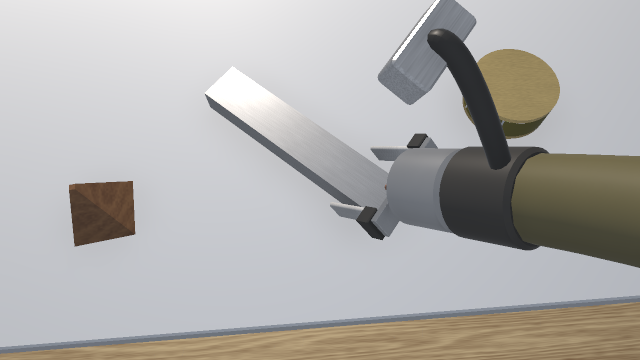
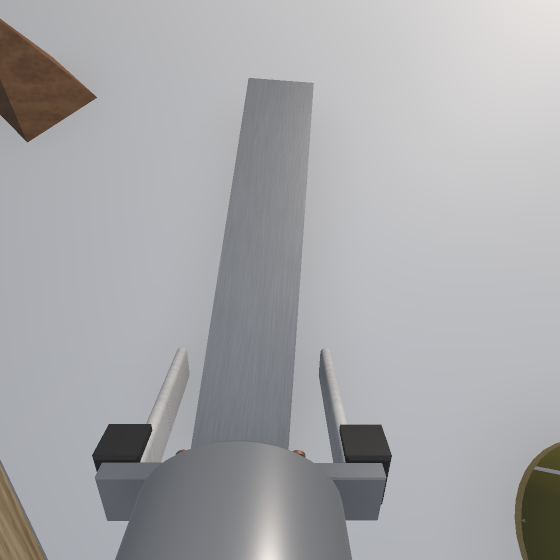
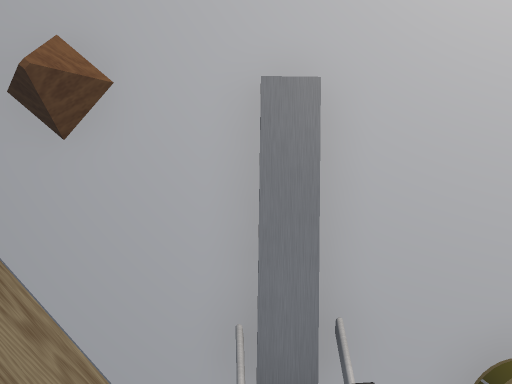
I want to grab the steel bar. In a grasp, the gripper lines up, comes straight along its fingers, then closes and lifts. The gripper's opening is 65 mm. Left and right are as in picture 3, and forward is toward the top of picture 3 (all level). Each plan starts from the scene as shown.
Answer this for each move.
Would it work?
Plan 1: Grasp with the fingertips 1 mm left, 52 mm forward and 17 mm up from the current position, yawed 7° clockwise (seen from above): No.
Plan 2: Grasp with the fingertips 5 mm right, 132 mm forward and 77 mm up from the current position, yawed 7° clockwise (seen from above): No.
